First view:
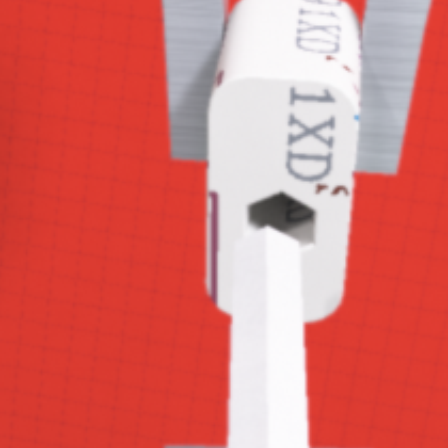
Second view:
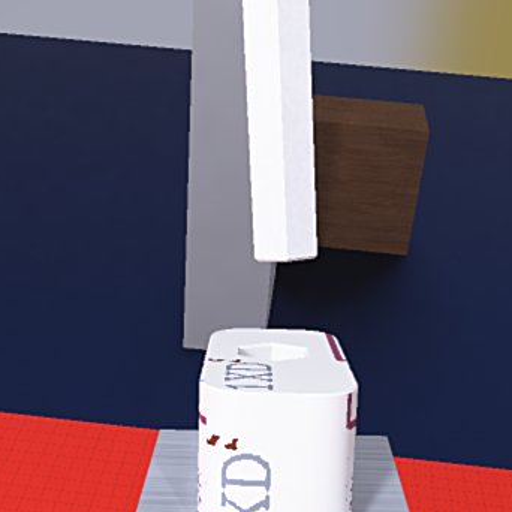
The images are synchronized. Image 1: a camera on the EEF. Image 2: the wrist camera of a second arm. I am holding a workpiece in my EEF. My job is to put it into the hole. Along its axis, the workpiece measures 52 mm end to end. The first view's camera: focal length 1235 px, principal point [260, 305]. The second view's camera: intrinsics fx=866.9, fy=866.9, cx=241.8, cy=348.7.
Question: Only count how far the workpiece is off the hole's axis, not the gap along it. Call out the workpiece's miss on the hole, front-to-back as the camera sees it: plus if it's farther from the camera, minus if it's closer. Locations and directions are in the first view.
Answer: -4 mm

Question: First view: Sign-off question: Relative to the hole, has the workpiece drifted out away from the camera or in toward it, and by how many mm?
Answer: In toward the camera, 4 mm

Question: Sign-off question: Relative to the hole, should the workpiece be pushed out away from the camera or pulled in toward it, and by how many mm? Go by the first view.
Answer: Out away from the camera, 4 mm

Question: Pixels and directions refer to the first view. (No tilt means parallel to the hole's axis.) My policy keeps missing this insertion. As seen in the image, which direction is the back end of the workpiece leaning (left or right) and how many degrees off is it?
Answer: Right, 4.4 degrees

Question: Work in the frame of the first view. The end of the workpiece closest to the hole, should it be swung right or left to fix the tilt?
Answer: It should be swung right.

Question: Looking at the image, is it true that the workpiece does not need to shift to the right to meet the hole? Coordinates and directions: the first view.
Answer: No

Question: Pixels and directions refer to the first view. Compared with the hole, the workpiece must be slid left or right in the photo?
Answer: Right
